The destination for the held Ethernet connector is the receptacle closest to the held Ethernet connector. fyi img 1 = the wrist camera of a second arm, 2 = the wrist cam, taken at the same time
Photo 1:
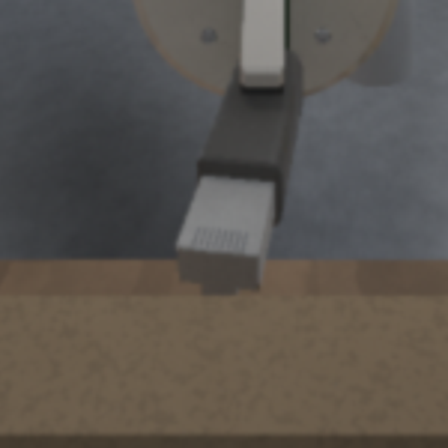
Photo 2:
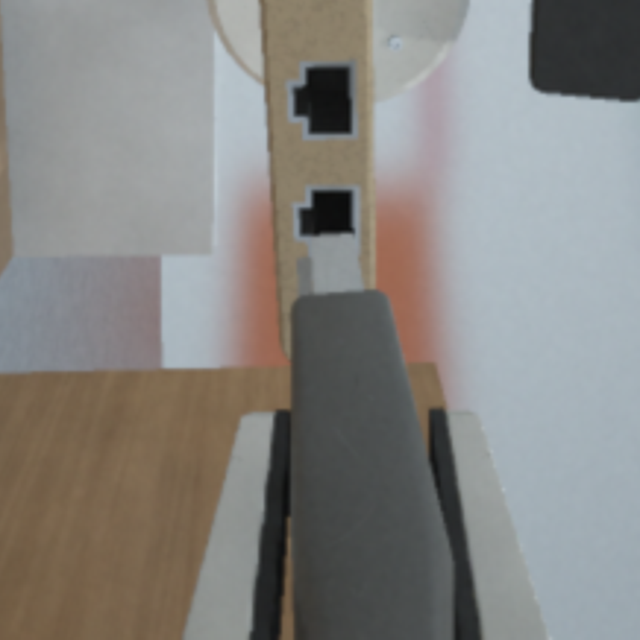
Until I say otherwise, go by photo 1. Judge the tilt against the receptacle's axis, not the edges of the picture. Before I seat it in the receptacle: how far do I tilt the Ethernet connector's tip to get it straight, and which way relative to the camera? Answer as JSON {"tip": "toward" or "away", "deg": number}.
{"tip": "toward", "deg": 6}
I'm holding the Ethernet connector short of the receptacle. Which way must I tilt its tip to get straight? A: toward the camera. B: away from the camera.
A
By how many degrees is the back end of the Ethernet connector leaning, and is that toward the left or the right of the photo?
8°, toward the right.
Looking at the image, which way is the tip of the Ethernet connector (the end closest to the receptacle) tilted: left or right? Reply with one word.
left
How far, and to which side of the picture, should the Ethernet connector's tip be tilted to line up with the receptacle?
8° to the right
